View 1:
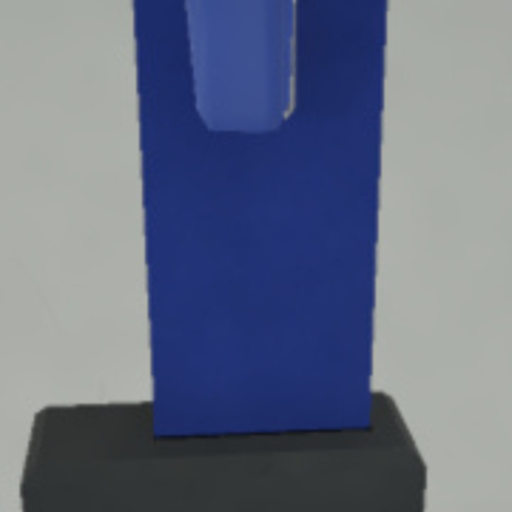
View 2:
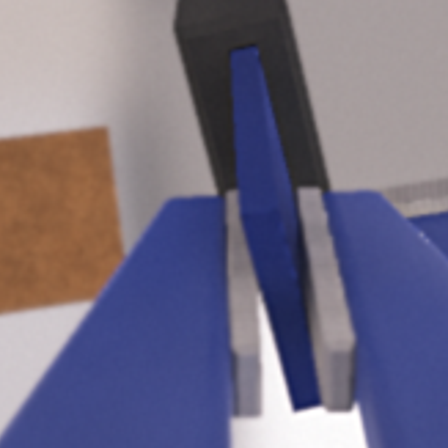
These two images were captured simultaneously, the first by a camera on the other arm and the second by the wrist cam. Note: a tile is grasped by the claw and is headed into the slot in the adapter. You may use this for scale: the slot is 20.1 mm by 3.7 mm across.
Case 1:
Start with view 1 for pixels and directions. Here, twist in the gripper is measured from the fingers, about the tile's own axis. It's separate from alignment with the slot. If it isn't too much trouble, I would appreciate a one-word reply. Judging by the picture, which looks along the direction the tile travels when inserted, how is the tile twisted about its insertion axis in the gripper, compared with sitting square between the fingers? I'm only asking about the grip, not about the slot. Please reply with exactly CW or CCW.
CCW
